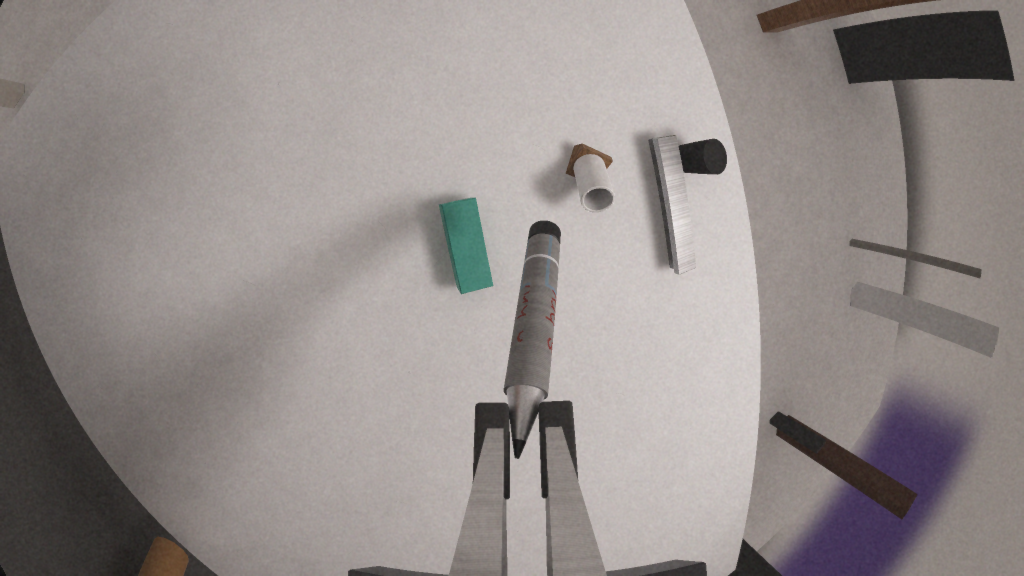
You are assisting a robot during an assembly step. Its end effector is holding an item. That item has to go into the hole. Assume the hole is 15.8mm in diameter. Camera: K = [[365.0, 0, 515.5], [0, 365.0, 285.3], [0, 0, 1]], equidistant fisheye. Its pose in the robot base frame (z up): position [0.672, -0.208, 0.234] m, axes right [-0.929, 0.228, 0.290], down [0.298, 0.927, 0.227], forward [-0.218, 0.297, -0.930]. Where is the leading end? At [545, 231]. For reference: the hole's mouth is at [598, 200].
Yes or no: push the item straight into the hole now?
No. Tilt the item's back end 7° to the right and 6° away from the viewer, pivoting on its leading end. Move the item 27 mm to the right and 27 mm away from the viewer. Then slide it straight in.

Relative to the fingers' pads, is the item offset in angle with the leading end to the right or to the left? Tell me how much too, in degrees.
8° right

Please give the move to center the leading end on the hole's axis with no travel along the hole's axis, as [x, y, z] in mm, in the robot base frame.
[-30.8, 22.7, -2.7]

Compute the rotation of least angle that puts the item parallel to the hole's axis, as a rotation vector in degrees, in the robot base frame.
[-4, -5, 6]
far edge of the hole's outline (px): [599, 210]
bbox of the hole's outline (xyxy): [583, 188, 612, 210]
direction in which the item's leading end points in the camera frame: [0.13, -0.75, 0.64]
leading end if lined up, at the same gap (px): [613, 261]
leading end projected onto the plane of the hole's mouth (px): [539, 169]
